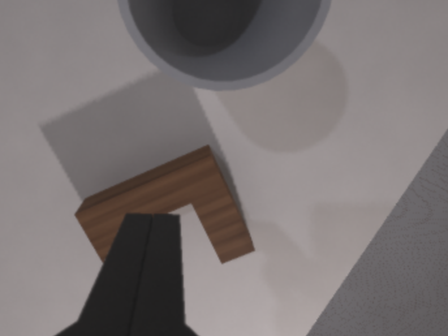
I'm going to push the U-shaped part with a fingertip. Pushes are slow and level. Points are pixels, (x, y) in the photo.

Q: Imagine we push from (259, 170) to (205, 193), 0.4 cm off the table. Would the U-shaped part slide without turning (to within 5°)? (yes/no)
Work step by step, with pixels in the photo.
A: In the photo, it goes mostly left.
The center of mass is at (163, 216). Projected to the push's height, it's at (164, 210).
The push's line passes through the center of mass.
Pushing left, through the center of mass, slides it with almost no turn.
Answer: yes
